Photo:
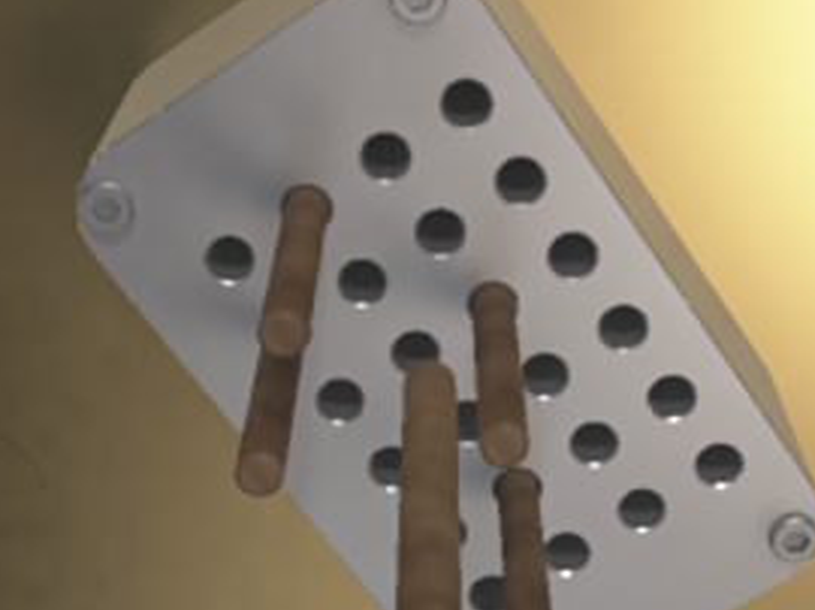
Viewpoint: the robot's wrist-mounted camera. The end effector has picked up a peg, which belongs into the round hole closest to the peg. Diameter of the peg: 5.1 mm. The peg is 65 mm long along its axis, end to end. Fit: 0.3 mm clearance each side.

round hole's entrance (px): [440, 232]
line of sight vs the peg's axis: 26 degrees
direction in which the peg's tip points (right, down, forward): [0.01, -0.40, 0.92]
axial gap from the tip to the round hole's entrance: 39 mm
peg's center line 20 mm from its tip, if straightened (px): [429, 481]
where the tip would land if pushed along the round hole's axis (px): [430, 235]
